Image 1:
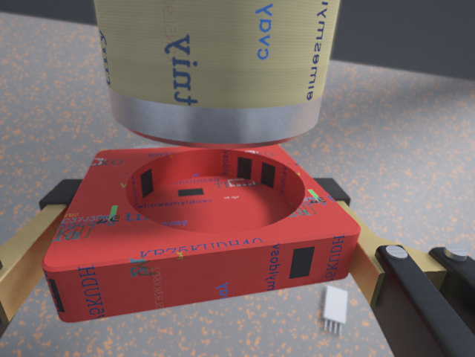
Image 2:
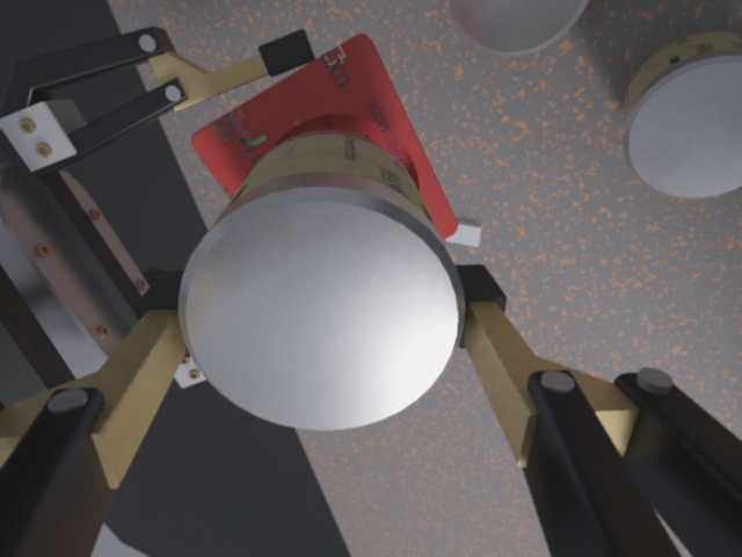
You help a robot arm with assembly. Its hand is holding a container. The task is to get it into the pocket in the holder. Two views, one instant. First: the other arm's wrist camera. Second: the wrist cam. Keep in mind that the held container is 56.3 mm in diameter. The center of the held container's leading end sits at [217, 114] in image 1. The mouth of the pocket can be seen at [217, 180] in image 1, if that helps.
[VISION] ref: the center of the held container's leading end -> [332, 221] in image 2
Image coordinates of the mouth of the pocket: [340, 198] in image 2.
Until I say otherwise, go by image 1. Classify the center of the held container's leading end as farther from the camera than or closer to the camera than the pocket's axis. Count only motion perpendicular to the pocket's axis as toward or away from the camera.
Closer

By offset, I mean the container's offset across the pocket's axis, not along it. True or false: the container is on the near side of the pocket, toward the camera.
True

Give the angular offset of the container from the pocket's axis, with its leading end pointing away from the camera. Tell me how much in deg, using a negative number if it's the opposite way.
1

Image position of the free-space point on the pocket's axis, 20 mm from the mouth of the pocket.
[217, 120]

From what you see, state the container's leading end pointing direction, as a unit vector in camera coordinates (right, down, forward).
[-0.05, 0.88, 0.47]

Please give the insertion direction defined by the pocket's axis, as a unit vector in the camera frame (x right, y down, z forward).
[-0.04, 0.89, 0.45]

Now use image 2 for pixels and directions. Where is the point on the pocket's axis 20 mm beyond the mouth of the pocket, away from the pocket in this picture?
[340, 216]

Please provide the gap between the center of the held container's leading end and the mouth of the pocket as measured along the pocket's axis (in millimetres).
23 mm

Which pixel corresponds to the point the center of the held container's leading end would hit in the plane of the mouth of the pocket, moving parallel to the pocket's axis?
[332, 200]

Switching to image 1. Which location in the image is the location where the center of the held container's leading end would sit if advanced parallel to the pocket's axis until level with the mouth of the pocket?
[216, 184]
